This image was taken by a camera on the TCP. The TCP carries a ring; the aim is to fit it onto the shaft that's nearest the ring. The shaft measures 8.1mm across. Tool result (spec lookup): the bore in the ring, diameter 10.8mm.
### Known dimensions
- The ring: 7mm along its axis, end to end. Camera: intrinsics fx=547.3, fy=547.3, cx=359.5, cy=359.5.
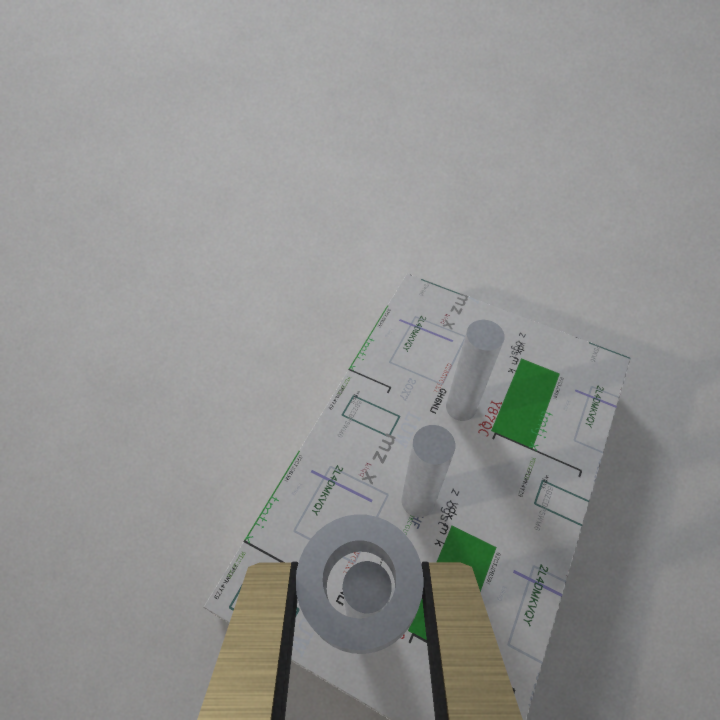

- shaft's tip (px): [367, 586]
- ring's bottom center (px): [360, 586]
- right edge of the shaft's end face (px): [391, 586]
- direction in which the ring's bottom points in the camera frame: [0.03, 0.53, 0.85]

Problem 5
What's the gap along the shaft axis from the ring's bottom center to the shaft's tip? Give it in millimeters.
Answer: Unclear from nearly end-on: probably 0 to 7 mm. A look from the side would help.
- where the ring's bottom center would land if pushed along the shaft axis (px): [360, 591]
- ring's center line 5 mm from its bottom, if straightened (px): [360, 580]

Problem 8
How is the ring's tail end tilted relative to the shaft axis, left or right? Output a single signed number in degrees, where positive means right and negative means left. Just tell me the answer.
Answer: -2

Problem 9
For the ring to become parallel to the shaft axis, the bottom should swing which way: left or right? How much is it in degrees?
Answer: 2° left

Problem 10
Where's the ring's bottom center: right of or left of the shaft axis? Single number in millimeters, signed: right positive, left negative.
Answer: -1.0

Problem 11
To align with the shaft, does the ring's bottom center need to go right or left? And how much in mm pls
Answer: 1.0 mm right

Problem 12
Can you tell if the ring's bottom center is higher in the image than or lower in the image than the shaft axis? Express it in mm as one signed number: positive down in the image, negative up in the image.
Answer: +0.7

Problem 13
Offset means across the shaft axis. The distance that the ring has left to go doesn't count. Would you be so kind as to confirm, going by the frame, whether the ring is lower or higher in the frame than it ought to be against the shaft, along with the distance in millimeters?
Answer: Lower, 0.7 mm
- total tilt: 2°
